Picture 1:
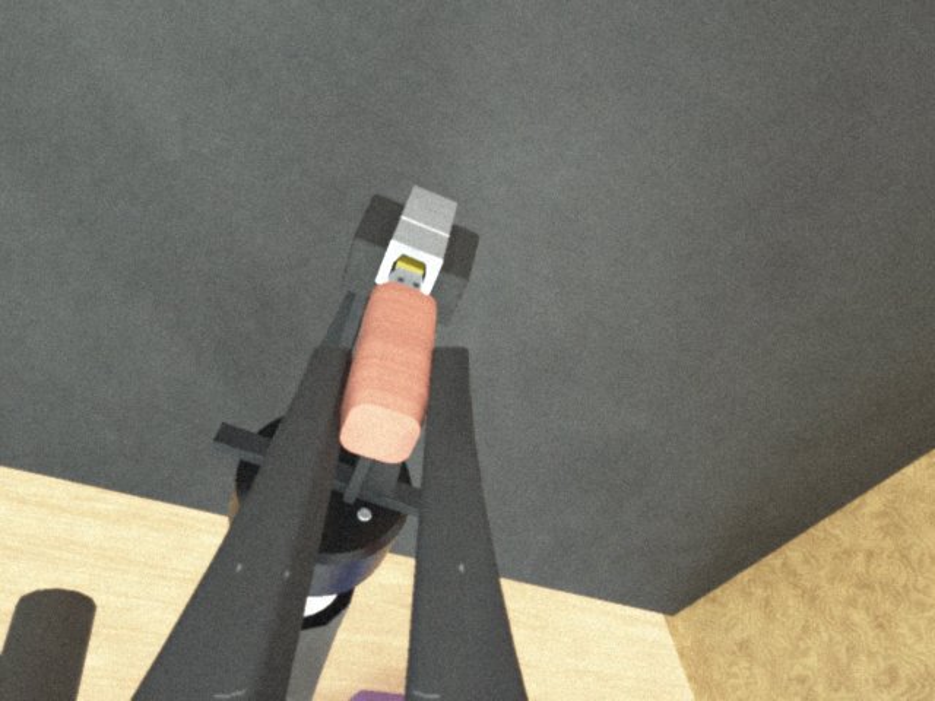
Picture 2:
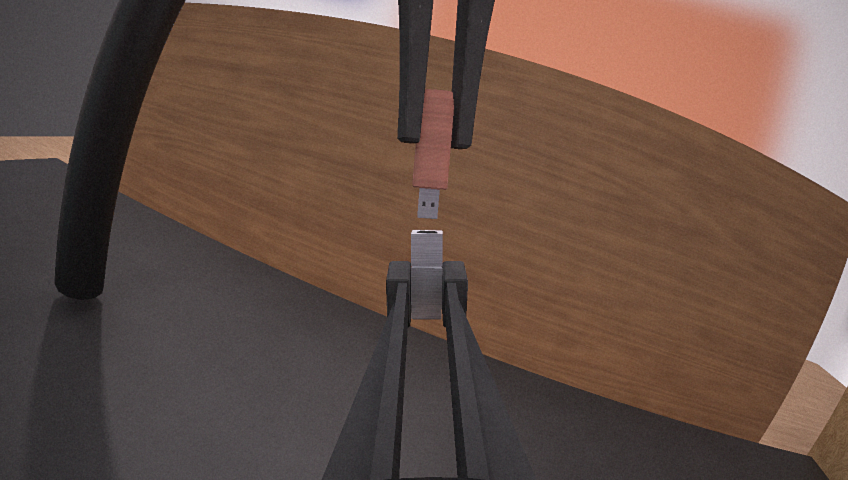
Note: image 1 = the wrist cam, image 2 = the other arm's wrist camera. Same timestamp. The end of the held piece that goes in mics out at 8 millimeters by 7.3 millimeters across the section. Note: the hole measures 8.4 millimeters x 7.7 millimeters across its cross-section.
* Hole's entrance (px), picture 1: [408, 271]
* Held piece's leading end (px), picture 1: [405, 283]
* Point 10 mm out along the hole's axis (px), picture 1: [401, 292]
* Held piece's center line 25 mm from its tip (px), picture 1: [394, 345]
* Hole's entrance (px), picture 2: [427, 232]
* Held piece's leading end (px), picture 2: [427, 217]
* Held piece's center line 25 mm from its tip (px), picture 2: [432, 156]
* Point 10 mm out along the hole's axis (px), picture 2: [427, 207]
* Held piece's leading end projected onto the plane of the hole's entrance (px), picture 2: [427, 232]
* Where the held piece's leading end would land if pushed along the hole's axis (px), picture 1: [409, 271]

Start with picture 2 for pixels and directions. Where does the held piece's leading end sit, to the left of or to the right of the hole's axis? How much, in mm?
0 mm

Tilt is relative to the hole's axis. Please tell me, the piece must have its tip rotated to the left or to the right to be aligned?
To the right.

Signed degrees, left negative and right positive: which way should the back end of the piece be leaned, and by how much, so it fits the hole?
-4°
